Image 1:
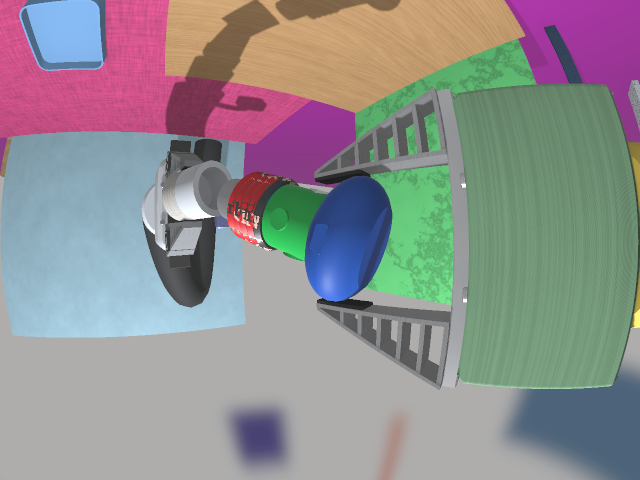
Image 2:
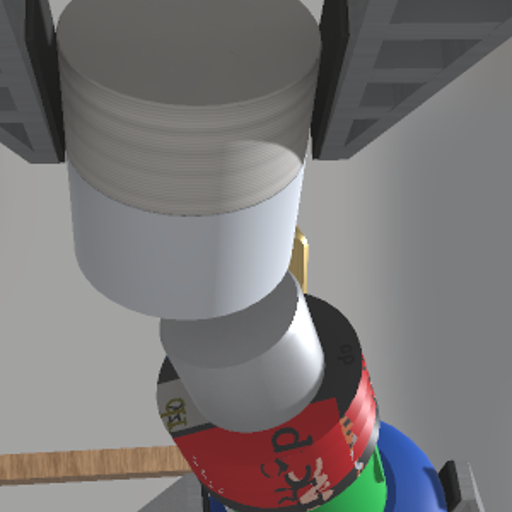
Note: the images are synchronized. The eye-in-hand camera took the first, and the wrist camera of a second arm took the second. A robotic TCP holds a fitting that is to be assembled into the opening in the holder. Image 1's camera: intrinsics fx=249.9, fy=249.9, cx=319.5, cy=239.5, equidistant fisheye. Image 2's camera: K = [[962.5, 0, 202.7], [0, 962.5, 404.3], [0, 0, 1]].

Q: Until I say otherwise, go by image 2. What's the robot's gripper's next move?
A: Swing the fitting's back end 19 degrees to the left and 6 degrees nearer to the camera, pivoting on its tip. Shift the fitting 8 mm to the left and 5 mm further from the camera. Then slide it straight in.
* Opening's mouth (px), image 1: (215, 188)
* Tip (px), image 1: (232, 198)
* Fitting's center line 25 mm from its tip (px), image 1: (262, 208)
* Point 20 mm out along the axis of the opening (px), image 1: (238, 182)
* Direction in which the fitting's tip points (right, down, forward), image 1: [-0.84, -0.31, 0.43]
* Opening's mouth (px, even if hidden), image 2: (183, 241)
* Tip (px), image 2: (228, 309)
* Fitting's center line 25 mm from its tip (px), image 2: (265, 392)
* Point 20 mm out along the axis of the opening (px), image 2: (180, 328)
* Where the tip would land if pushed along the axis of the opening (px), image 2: (231, 264)
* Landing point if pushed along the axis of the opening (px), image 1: (221, 200)
